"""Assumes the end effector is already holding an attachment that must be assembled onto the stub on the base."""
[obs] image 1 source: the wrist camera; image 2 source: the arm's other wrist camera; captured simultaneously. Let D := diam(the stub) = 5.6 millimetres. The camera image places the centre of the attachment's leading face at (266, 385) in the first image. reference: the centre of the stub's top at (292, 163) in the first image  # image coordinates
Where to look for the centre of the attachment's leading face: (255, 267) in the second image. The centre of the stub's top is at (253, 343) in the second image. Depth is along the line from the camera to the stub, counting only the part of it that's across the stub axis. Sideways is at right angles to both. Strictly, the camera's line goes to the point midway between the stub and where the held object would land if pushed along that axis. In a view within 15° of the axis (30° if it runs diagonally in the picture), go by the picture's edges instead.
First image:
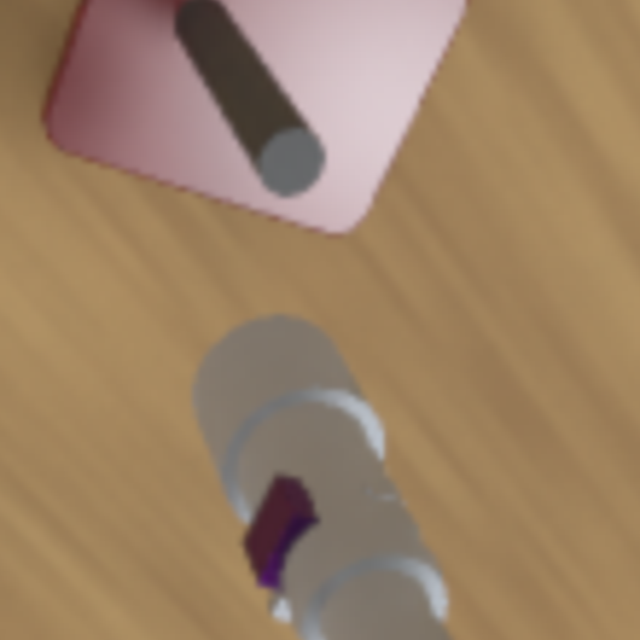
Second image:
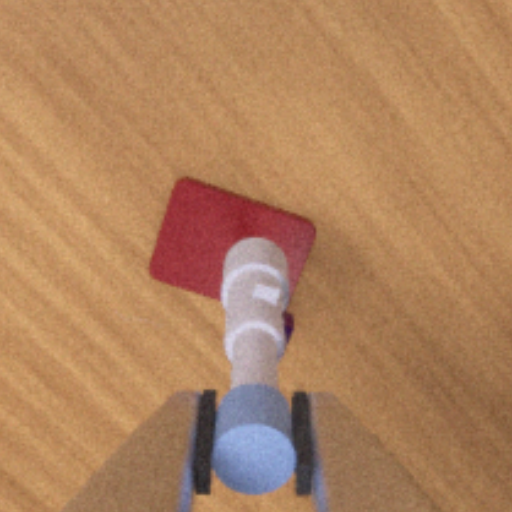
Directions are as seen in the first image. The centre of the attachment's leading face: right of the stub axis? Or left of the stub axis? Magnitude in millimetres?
Left, 10.4 mm

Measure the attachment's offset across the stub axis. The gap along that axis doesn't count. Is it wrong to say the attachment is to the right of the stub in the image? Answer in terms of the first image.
Yes

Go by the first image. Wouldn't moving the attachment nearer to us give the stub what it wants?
Yes

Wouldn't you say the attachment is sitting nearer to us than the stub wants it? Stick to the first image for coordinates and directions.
No

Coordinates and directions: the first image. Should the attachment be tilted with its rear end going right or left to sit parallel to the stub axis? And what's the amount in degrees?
0 degrees

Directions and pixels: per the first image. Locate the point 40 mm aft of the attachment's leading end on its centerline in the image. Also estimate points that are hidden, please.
(381, 631)

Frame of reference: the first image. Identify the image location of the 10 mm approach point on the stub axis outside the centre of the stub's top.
(319, 205)

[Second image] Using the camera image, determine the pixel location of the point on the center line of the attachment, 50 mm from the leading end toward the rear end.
(254, 380)

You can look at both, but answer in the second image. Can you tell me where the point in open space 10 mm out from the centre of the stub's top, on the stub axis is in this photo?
(252, 363)

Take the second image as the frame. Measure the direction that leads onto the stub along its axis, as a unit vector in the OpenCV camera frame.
[0.00, -0.51, 0.86]

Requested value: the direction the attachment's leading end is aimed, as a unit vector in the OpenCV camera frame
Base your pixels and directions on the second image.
[0.00, -0.51, 0.86]

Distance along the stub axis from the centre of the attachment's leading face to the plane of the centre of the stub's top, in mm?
2.3 mm

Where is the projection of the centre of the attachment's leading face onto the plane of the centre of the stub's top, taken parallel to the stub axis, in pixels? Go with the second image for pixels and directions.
(255, 263)

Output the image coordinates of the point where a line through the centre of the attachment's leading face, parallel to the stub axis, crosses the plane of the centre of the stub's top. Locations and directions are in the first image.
(261, 374)
